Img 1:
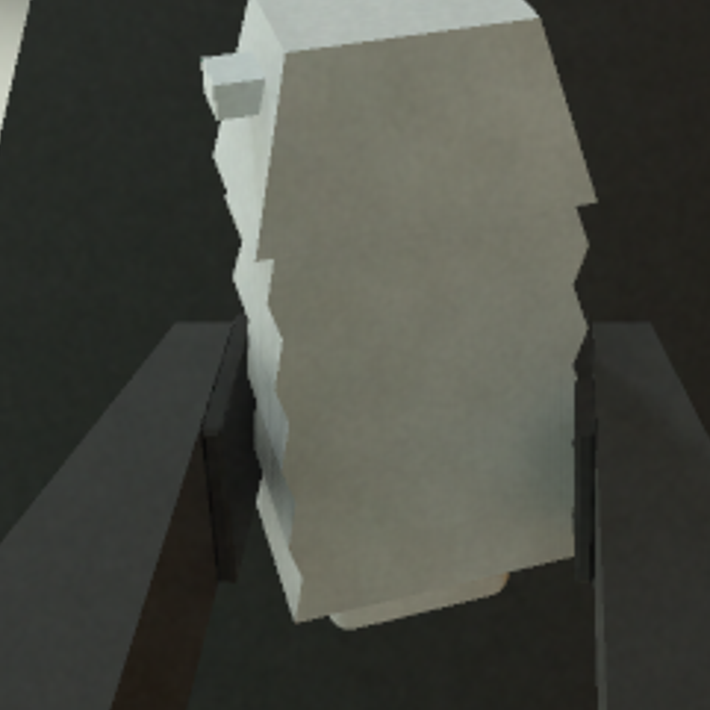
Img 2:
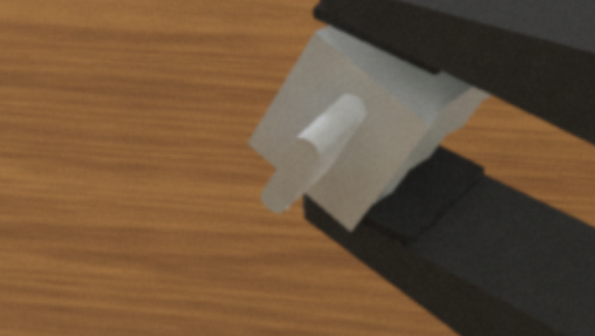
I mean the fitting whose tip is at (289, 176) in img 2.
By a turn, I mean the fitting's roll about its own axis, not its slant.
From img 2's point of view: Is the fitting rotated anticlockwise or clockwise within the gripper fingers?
Clockwise
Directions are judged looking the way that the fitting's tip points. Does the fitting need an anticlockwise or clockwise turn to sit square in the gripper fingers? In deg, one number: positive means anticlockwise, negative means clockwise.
-20
